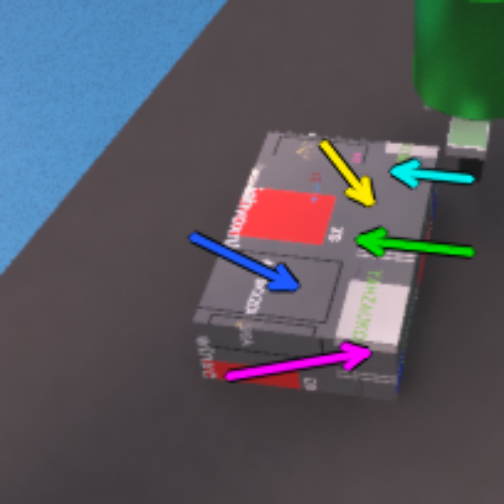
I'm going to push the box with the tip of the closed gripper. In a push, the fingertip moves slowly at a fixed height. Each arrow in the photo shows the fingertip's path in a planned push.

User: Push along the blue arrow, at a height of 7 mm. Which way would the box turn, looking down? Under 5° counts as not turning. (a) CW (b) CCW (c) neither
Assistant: b

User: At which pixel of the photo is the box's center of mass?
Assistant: (327, 255)

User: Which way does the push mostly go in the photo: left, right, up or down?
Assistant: right
